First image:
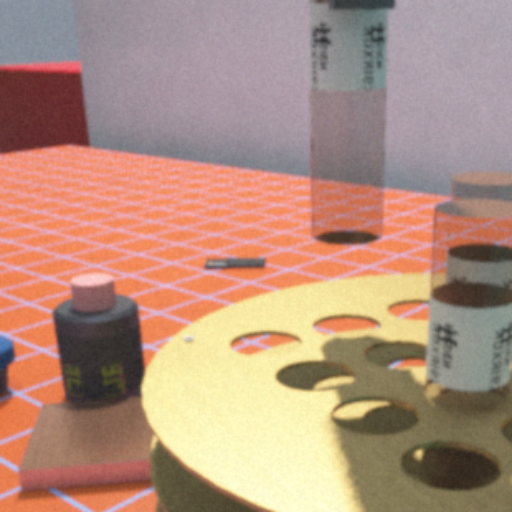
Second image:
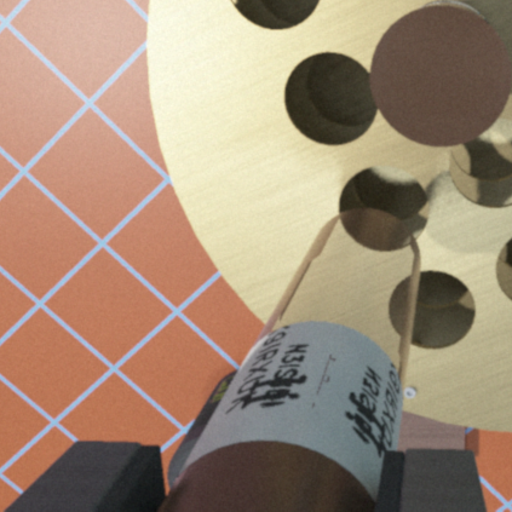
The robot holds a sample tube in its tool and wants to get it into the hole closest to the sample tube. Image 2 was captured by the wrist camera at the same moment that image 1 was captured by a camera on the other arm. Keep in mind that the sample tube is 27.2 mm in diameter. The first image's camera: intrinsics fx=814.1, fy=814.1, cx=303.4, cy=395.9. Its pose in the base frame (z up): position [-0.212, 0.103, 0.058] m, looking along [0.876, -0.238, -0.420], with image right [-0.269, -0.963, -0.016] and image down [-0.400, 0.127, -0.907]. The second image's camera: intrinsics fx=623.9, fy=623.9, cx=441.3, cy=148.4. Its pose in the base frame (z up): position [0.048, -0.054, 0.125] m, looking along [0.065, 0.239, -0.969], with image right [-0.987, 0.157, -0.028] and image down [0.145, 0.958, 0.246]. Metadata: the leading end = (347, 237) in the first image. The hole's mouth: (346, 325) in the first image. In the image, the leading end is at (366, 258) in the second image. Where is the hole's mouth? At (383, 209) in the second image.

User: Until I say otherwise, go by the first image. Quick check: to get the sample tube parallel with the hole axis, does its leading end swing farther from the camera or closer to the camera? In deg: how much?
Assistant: 0°
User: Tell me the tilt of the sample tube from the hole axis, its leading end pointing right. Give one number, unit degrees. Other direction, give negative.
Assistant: 0
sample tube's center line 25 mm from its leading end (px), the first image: (347, 171)
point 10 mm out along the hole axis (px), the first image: (346, 301)
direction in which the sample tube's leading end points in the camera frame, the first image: [0.02, 0.91, 0.42]
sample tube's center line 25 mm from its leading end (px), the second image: (349, 308)
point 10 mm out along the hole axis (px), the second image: (379, 221)
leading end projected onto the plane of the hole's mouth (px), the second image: (383, 209)
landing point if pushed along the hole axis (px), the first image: (346, 325)
